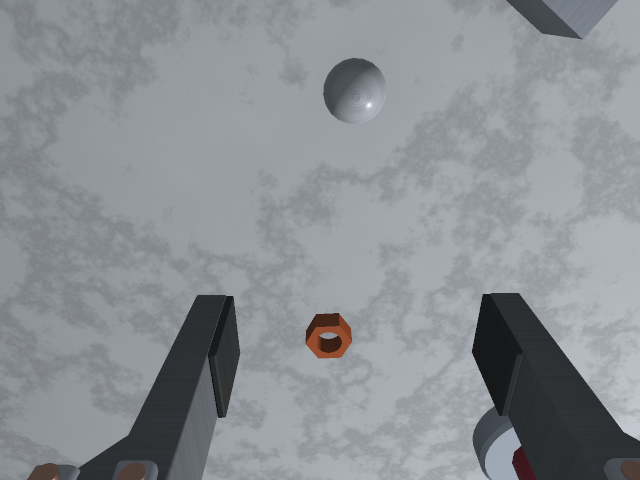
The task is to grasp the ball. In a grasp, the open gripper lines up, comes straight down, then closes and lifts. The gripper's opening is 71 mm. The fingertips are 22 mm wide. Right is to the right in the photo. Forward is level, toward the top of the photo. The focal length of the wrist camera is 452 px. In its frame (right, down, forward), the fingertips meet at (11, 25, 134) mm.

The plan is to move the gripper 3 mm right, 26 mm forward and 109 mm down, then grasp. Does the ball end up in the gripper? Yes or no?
No

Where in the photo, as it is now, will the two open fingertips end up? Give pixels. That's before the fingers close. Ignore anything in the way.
(276, 138) and (423, 137)

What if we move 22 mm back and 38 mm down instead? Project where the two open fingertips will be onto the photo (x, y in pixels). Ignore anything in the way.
(257, 309) and (438, 308)

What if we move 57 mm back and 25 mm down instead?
(259, 397) and (434, 396)
